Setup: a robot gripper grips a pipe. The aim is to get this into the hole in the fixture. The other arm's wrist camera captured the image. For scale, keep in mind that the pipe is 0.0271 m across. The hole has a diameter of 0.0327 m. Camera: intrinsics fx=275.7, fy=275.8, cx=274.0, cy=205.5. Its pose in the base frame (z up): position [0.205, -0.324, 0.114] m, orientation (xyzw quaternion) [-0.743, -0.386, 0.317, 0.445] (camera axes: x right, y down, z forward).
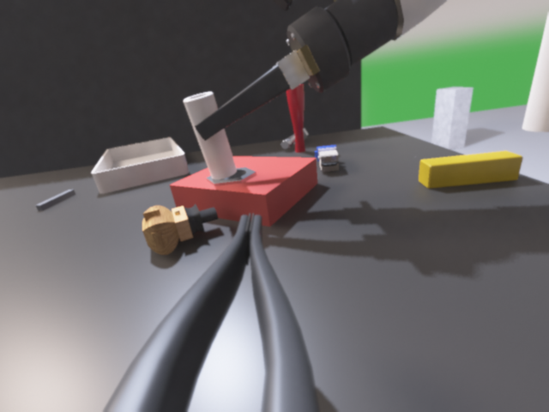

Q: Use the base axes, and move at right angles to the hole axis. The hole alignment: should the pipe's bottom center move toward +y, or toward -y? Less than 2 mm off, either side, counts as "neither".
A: +y
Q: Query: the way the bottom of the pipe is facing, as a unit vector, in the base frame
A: [-0.07, 0.14, -0.99]
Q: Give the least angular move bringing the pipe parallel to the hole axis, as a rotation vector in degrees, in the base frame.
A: [-8, -4, 0]
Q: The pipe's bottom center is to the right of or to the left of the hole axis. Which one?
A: Left
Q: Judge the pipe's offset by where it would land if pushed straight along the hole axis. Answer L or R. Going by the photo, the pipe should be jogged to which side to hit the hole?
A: R
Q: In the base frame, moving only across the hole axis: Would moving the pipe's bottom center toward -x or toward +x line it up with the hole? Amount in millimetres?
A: Can't tell exactly from this view: probably between 1.0 mm -x and 10.0 mm +x. A closer look or another angle would help.
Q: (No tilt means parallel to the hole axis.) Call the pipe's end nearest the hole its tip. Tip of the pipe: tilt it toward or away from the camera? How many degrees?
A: Toward, 6.4°
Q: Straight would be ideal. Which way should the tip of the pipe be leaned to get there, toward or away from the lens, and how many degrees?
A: Toward the lens, 6.4°
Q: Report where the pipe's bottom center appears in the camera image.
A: (224, 173)
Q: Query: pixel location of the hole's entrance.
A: (230, 174)
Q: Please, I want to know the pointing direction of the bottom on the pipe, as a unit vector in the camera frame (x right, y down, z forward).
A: [0.21, 0.83, 0.51]
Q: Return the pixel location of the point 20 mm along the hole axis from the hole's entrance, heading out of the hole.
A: (227, 155)
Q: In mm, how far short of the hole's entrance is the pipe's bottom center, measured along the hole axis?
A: 2.3 mm
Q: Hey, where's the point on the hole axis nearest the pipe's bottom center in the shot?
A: (230, 172)
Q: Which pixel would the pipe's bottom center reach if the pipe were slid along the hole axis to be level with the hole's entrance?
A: (224, 175)
